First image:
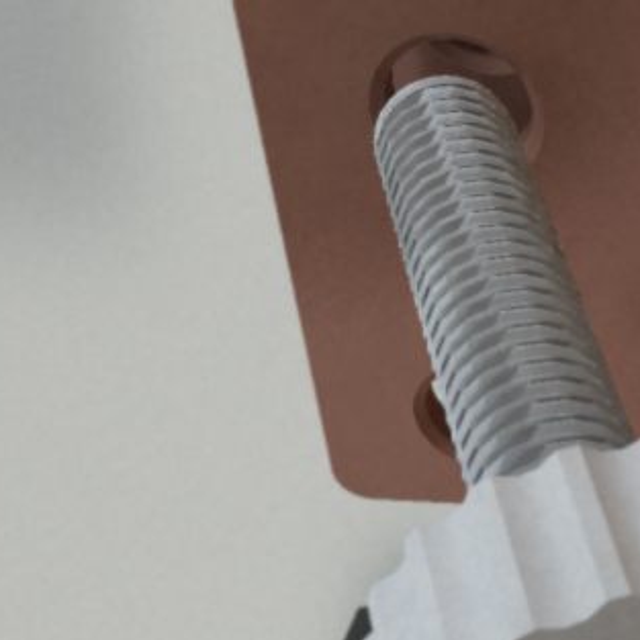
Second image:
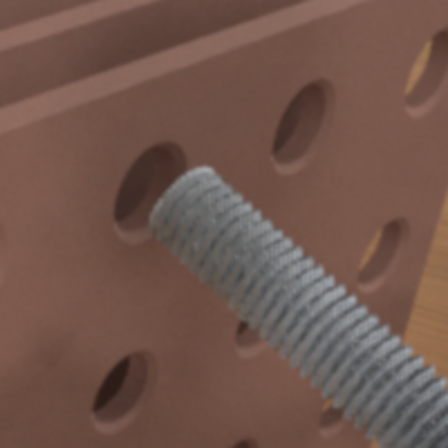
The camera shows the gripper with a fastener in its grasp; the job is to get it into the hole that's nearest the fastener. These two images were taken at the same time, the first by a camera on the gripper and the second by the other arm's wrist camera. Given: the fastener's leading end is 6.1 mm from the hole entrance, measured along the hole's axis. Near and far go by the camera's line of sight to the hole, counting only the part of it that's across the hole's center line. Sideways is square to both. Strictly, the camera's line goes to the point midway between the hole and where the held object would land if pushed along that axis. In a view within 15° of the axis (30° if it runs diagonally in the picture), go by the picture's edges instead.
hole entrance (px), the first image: (457, 116)
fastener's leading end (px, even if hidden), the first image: (443, 137)
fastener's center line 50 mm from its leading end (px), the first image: (542, 437)
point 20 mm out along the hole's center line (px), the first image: (431, 216)
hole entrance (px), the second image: (151, 193)
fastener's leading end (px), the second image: (179, 200)
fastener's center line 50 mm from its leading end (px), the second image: (379, 384)
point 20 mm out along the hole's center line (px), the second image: (235, 232)
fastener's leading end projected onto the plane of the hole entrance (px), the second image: (154, 189)
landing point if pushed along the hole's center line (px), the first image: (451, 108)

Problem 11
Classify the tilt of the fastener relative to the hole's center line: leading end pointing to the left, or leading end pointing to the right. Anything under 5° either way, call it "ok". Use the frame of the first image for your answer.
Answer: left

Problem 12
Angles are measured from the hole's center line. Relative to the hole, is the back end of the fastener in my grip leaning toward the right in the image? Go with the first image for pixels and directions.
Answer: Yes

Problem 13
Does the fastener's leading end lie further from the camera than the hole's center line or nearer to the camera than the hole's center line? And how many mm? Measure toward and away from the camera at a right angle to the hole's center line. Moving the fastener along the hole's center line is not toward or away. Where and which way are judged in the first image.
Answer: nearer, 0.7 mm

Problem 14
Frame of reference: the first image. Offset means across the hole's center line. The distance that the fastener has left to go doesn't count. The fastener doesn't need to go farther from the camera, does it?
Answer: Yes, it does.
